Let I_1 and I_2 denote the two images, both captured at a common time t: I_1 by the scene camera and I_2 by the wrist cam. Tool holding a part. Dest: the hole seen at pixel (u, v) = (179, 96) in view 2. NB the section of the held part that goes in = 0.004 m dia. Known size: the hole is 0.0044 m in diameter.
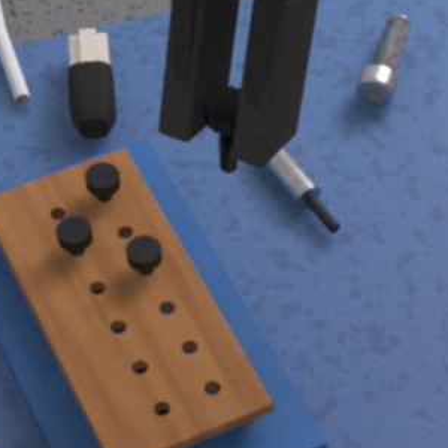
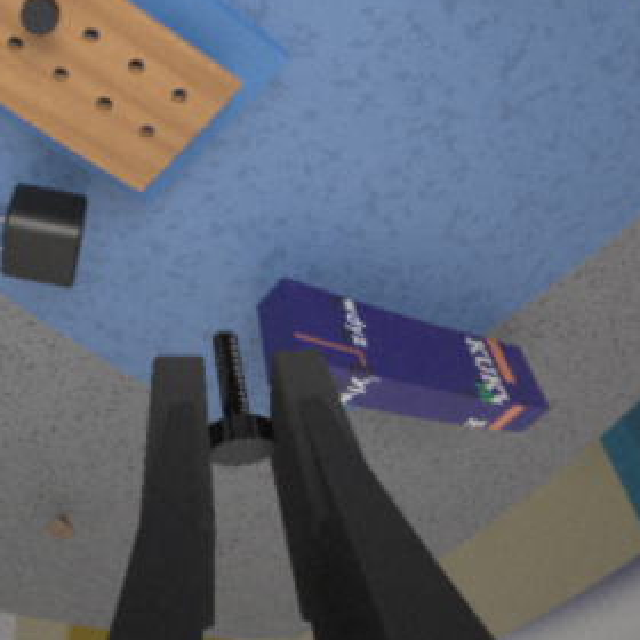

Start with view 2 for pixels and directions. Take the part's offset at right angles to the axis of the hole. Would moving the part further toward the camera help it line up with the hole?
No
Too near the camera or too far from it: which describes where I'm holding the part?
Too near the camera.
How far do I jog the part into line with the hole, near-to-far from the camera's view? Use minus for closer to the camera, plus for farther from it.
+3.9 mm
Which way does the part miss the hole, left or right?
right
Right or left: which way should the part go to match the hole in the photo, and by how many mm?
Left, 5.6 mm
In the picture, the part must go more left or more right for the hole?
More left
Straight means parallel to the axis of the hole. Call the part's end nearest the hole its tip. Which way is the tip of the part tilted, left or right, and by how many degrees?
Left, 3 degrees
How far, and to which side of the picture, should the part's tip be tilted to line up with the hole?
3° to the right
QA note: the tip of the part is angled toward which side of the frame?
Left
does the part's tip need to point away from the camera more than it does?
yes
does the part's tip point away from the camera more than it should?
no
